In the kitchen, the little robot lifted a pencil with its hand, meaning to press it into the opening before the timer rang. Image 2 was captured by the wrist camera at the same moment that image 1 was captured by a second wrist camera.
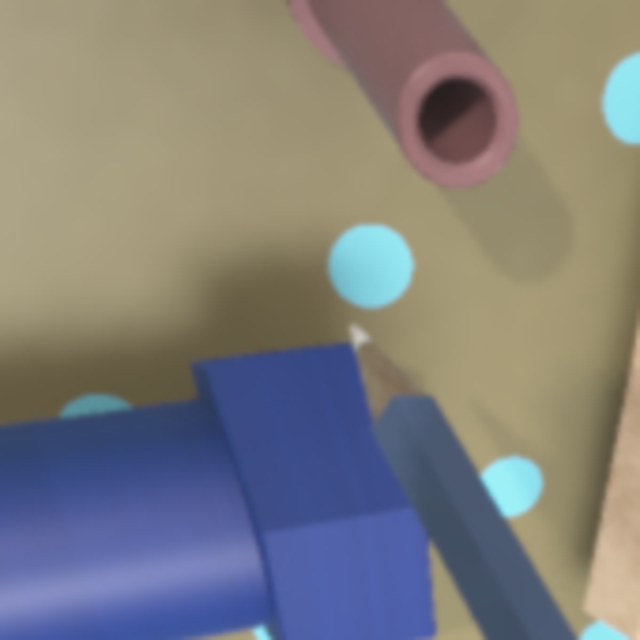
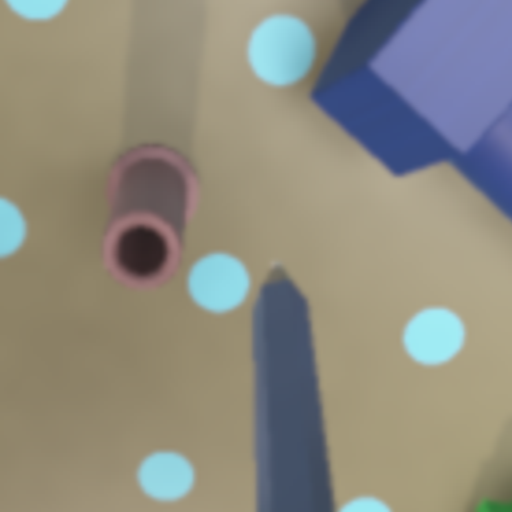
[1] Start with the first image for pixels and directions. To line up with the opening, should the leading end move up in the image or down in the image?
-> Up

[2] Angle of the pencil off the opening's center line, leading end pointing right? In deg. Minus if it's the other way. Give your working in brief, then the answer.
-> Leading end at [354, 328]
30 mm back along its center line: [451, 499]
If it were straight, that would be at [447, 502]
The difference has a component of 4.1 px right
At about 10.93 px/mm, that's 4.1 / 10.93 = 0.4 mm
Its back end leans asin(0.4 / 30) = 1° that way, so its leading end points left
So: -1
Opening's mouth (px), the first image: [460, 125]
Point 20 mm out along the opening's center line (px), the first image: [529, 221]
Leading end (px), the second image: [276, 263]
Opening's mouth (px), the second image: [141, 252]
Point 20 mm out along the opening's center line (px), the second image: [133, 294]
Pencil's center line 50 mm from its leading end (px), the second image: [287, 397]
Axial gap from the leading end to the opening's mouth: 9.4 mm
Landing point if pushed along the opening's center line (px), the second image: [274, 244]
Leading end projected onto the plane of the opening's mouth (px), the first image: [328, 281]

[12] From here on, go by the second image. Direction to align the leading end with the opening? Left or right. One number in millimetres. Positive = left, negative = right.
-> +20.9
